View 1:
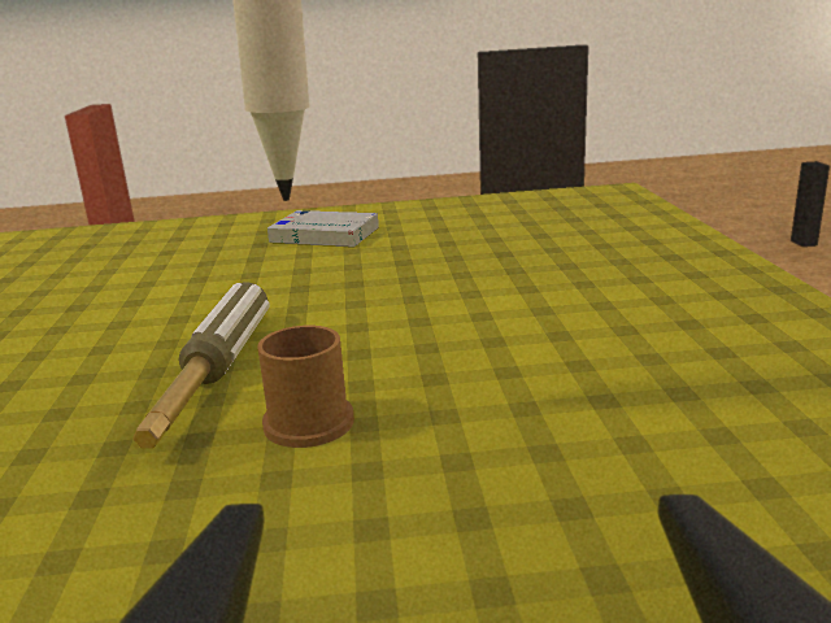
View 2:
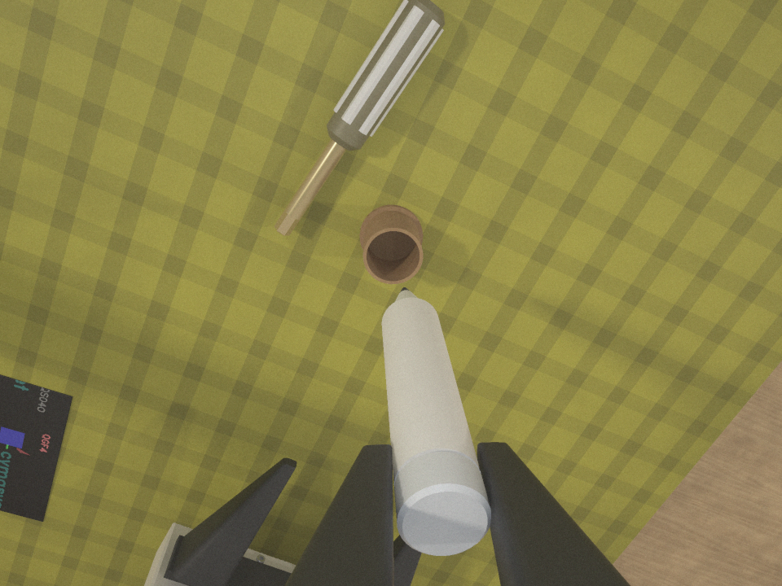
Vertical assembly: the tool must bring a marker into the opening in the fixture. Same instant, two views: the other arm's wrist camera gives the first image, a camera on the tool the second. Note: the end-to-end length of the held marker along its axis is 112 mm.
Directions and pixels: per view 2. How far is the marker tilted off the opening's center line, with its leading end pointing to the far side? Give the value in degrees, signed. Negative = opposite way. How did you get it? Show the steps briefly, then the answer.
If it were straight, the marker would be seen about 23° from end-on
It's seen about 24° from end-on
Its back end leans 24 - 23 = 1° to the far side, so its leading end points to the near side
=> -1

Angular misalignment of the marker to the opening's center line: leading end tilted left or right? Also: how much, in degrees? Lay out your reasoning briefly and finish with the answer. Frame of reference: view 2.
Leading end at (404, 289)
50 mm back along its center line: (416, 360)
If it were straight, that would be at (412, 358)
The difference has a component of 3.8 px right
At about 3.5 px/mm, that's 3.8 / 3.5 = 1.1 mm
Its back end leans asin(1.1 / 50) = 1° that way, so its leading end points left
=> left, 1°

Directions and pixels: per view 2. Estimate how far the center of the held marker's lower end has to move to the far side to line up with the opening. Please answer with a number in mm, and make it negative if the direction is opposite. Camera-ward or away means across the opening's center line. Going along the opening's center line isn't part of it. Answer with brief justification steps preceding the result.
View 2: leading end at (404, 289), opening at (393, 256)
View 1: leading end at (286, 200), opening at (299, 341)
Let g be the gap along the axis, d the offset away from view 2's camera, and s the offset to the right in view 2
s ≈ 3.1 mm
In view 2 it looks 12.3 mm out along the axis: 0.35 g + 0.94 d - 0.02 s = 12.3
In view 1 it looks 42.8 mm out along the axis: 0.91 g - 0.37 d + 0.18 s = 42.8
Solving: g = 45.0 mm, d = -3.6 mm
=> 3.6
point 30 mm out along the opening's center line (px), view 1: (288, 251)
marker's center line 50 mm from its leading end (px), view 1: (269, 22)
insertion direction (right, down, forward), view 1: [0.06, 0.92, 0.38]
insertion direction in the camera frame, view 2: [-0.03, -0.40, 0.92]
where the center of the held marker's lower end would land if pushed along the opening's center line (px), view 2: (399, 248)
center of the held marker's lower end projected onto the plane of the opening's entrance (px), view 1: (302, 335)

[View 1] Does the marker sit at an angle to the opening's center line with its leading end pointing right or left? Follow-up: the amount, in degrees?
left, 1°

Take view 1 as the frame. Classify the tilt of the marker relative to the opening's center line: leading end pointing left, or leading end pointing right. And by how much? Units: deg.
left, 1°
